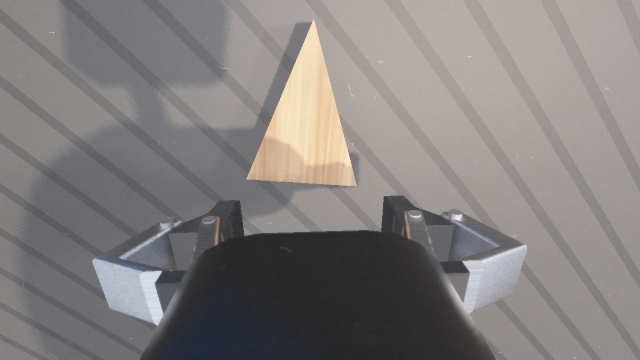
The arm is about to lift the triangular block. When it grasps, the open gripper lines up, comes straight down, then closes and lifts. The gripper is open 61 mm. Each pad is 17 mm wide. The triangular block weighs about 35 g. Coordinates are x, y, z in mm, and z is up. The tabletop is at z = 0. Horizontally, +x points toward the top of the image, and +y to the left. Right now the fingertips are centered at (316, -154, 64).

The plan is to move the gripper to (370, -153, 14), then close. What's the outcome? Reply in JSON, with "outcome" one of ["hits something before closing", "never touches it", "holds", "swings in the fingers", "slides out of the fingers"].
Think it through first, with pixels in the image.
Open fingertips: (248, 76) and (367, 73)
Their height above the table: 14 mm
Way in: clear.
The fingers overlap it by 9 mm from their tips.
Width at the pads: 24 mm
Once gripped, the pads press on it about 20° from head-on.
Weight: about 35 g
Center of mass: (305, 129), 28 mm horizontally from the middle of where it's gripped
The pads can hold that.
Answer: {"outcome": "holds"}

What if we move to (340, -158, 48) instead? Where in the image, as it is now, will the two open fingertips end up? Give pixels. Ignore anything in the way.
(251, 154) and (386, 151)

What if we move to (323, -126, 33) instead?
(197, 176) and (316, 173)

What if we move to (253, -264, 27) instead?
(437, 271) and (532, 268)

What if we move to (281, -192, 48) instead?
(326, 258) and (440, 254)

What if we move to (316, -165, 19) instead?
(276, 177) and (384, 174)

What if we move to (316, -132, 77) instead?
(179, 235) and (334, 230)

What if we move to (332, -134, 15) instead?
(220, 149) and (330, 146)

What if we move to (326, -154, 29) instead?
(253, 166) and (369, 163)
